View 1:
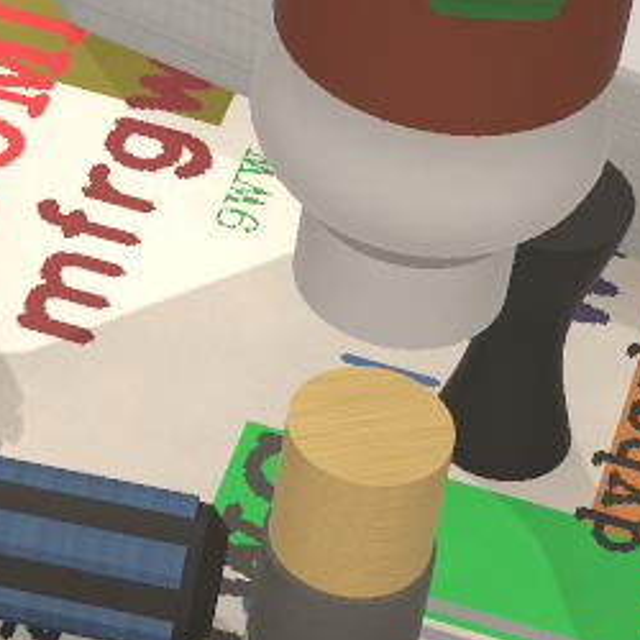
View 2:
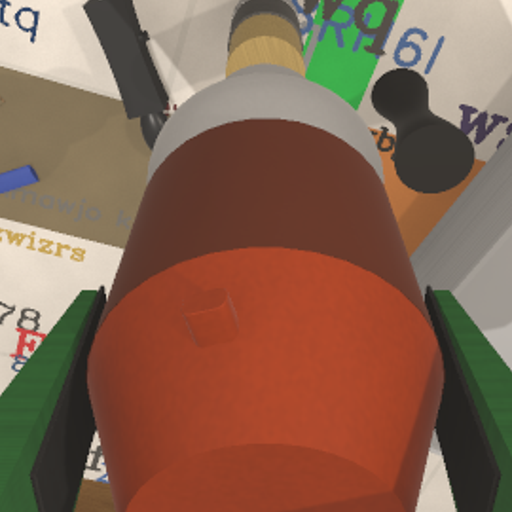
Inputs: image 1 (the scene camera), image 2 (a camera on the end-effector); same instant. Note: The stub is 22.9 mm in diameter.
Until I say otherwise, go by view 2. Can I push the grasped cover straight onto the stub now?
Yes. It's lined up and straight, so guide it straight on.
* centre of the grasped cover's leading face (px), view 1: x=398, y=277
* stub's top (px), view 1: x=371, y=425
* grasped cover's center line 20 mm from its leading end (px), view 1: x=420, y=162
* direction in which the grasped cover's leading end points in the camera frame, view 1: [-0.05, 0.75, 0.66]
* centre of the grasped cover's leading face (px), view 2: x=265, y=117
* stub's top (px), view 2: x=265, y=74
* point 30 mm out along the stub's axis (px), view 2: x=265, y=121
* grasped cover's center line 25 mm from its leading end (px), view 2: x=265, y=173
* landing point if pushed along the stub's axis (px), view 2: x=265, y=74
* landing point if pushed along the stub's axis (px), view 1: x=371, y=425
